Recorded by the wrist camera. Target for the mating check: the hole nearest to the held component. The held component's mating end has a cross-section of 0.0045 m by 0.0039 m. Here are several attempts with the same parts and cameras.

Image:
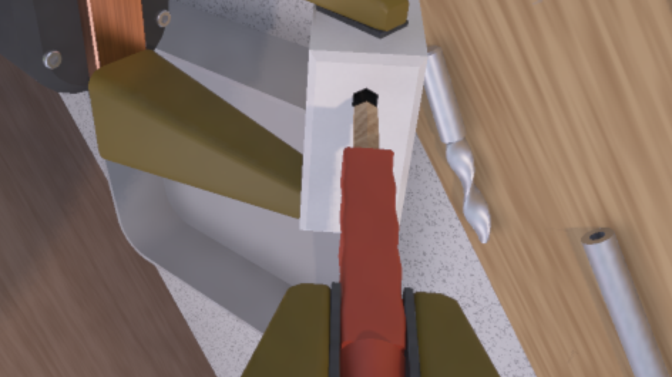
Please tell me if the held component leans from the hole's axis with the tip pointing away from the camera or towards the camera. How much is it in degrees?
0°

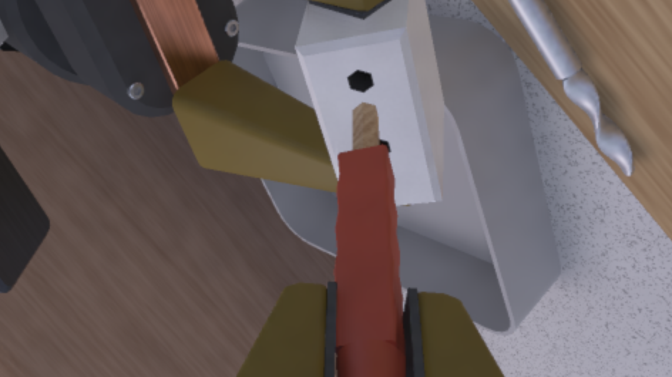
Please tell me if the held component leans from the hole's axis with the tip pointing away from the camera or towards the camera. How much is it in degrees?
away, 5°

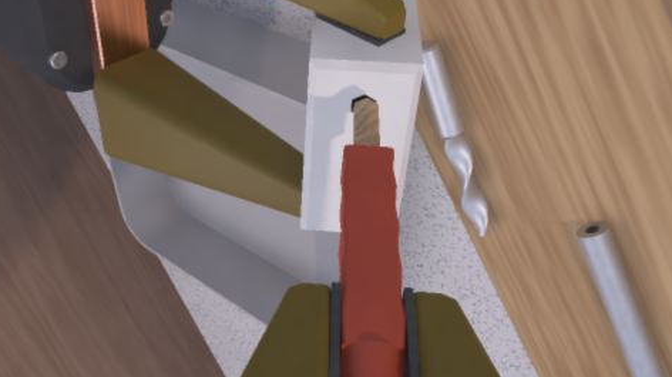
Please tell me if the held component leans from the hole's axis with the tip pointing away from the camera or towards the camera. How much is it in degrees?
0°

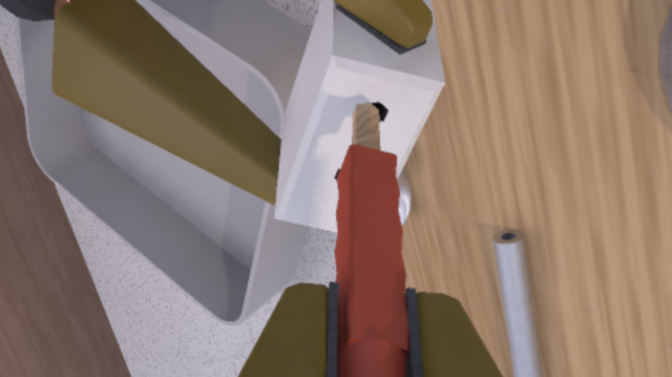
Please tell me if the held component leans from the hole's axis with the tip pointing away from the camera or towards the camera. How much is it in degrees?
away, 5°
